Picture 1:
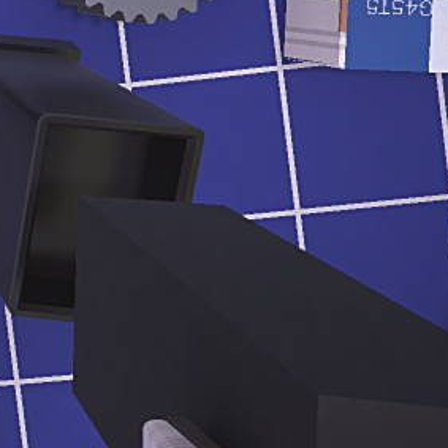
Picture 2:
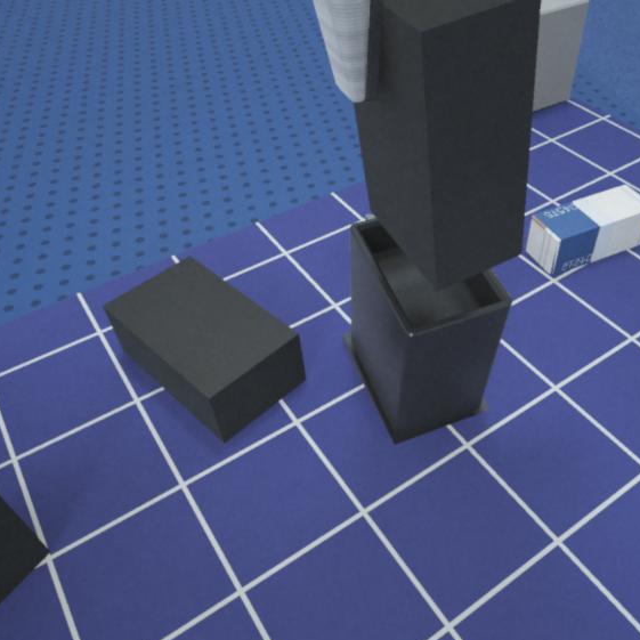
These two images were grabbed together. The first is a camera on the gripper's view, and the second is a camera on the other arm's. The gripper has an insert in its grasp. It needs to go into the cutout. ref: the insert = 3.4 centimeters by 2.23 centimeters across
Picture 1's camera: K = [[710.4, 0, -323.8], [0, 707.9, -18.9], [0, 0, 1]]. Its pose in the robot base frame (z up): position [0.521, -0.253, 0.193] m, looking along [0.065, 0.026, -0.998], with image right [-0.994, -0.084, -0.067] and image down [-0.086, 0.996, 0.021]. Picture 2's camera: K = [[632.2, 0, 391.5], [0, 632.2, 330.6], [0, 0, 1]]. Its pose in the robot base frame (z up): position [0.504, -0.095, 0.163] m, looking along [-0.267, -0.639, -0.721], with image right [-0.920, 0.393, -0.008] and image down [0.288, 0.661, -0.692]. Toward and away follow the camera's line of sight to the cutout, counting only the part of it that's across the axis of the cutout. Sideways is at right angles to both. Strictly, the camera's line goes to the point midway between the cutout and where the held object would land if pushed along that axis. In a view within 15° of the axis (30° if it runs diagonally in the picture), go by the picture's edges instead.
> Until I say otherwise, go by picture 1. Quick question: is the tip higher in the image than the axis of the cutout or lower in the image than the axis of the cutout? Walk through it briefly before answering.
Tip at (146, 300), cutout at (104, 225)
Gap along the axis ≈ 15.9 mm
Pushed straight in, it lands at (98, 250)
Its miss has a component of 22.1 px toward the bottom of the picture
Scale that way ≈ 5.37 px/mm
Offset = 22.1 / 5.37 = 4.1 mm
Answer: lower
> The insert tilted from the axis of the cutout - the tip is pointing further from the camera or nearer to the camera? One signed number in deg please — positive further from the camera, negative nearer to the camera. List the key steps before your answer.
If it were straight, the insert would be seen about 41° from end-on
It's seen about 32° from end-on
Its back end leans 41 - 32 = 9° nearer to the camera, so its tip points further from the camera
Answer: 9
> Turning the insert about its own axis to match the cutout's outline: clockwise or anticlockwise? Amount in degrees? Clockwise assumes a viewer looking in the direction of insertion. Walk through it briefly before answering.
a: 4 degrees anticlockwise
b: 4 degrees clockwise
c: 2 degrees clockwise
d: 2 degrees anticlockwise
Across its tip, its midline runs from (143, 399) to (150, 200)
Matched to the cutout, that would run from (135, 398) to (158, 201)
So it's rolled about 4° anticlockwise
Answer: b
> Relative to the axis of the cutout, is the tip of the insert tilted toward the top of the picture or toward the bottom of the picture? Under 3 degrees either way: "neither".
neither
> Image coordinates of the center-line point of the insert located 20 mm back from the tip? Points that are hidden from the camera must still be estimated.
(215, 366)
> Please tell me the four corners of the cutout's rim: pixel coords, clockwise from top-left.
(52, 127), (190, 141), (155, 320), (23, 305)
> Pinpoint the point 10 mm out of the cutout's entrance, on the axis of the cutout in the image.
(134, 253)
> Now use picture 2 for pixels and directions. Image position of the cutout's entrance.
(428, 261)
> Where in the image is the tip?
(442, 231)
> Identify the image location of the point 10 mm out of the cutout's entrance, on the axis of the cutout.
(431, 234)
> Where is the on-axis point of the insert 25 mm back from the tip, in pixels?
(437, 140)
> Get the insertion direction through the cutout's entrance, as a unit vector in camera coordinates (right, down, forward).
[-0.04, 0.60, 0.80]
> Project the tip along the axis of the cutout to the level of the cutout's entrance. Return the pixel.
(435, 275)
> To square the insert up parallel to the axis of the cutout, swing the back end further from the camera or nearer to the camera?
nearer
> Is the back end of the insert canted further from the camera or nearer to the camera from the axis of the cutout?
further
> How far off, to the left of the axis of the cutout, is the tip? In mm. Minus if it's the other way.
-2.5
